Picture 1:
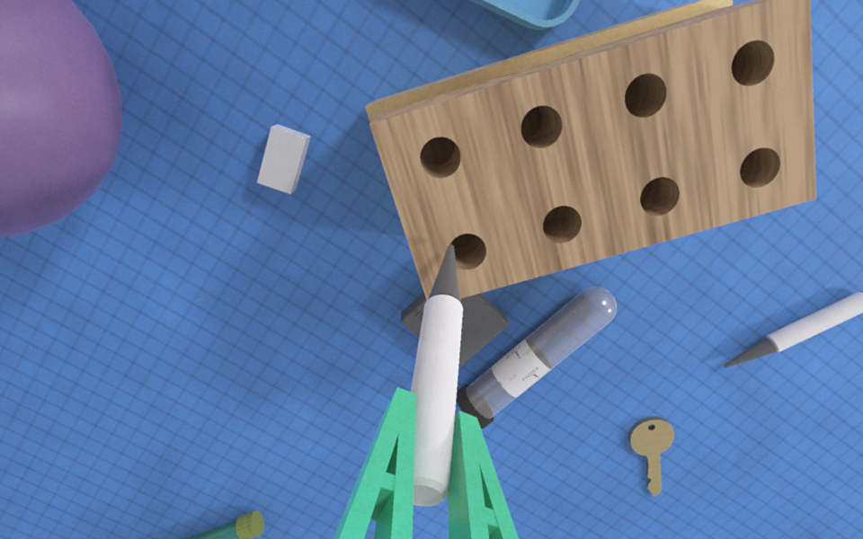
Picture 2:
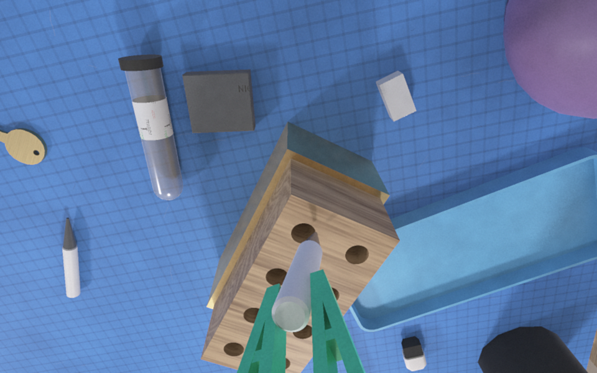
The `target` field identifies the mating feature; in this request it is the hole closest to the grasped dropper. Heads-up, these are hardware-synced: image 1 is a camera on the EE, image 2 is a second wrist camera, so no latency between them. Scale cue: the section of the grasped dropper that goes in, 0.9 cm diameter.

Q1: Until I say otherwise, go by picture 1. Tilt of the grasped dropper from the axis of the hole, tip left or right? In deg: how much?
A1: Right, 12 degrees
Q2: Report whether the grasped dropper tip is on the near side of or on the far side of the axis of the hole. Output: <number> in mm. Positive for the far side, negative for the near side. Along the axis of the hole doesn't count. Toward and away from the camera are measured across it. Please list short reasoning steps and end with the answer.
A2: Picture 1: tip at [450, 246], hole at [467, 251]
Picture 2: tip at [315, 233], hole at [303, 233]
Let g be the gap along the axis, d the offset away from picture 1's camera, and s the offset to the right in picture 1
s ≈ -4.4 mm
In picture 1 it looks -2.8 mm out along the axis: 0.33 g + 0.94 d + 0.04 s = -2.8
In picture 2 it looks 0.5 mm out along the axis: 0.57 g - 0.43 d + 0.7 s = 0.5
Solving: g = 3.3 mm, d = -4.0 mm
Answer: -4.0
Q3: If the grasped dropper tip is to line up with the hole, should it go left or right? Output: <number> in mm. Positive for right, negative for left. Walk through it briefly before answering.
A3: Tip at [450, 246], hole at [467, 251]
Gap along the axis ≈ 3.3 mm
Pushed straight in, it lands at [450, 243]
Its miss has a component of 14.6 px left
Scale that way ≈ 3.33 px/mm
Offset = 14.6 / 3.33 = 4.4 mm
Answer: +4.4
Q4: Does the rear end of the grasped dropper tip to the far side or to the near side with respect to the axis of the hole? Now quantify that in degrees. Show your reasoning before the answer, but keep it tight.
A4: Tip at [450, 246]
50 mm back along its center line: [434, 383]
If it were straight, that would be at [466, 322]
The difference has a component of 59.6 px to the far side
At about 4.15 px/mm, that's 59.6 / 4.15 = 14.4 mm
Its rear end leans asin(14.4 / 50) = 17° that way, so its tip points to the near side
Answer: Far side, 17 degrees
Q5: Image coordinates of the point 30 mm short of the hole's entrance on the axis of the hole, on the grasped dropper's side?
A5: [478, 290]
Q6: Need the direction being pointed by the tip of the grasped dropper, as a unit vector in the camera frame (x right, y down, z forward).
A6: [0.10, -0.64, 0.77]
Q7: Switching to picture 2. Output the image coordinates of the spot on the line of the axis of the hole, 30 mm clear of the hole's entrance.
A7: [306, 276]
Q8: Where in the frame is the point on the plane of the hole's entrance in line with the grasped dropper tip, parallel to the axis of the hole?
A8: [315, 229]
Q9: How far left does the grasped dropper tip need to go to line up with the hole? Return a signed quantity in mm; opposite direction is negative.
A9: +5.7
